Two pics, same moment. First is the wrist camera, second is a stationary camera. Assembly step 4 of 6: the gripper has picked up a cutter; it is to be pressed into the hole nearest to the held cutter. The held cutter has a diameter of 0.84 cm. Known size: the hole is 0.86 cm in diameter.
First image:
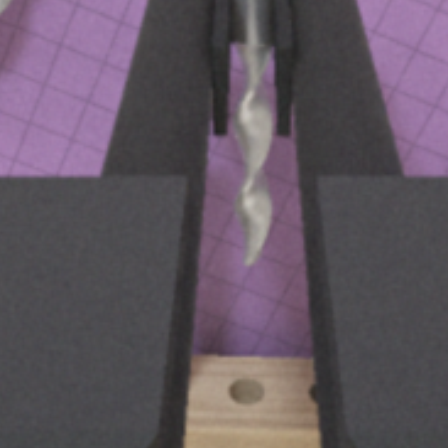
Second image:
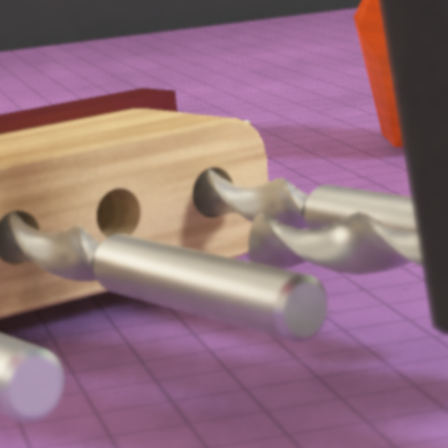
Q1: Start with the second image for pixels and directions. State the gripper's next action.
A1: Tilt the cutter's tail end 7° down in the image, pivoting on its leading end. Then guide it straight in.
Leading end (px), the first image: (252, 253)
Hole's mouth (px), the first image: (246, 391)
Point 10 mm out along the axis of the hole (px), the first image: (248, 356)
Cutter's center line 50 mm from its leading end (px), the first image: (252, 53)
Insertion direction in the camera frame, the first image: [-0.04, 0.95, 0.32]
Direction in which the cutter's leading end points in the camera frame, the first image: [0.00, 0.91, 0.42]
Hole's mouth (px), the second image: (118, 214)
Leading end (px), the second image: (258, 242)
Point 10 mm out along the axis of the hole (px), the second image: (152, 221)
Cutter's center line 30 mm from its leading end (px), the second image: (400, 243)
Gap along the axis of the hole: 37.9 mm
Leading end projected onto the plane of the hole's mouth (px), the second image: (118, 214)
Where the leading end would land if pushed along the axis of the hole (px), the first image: (246, 391)
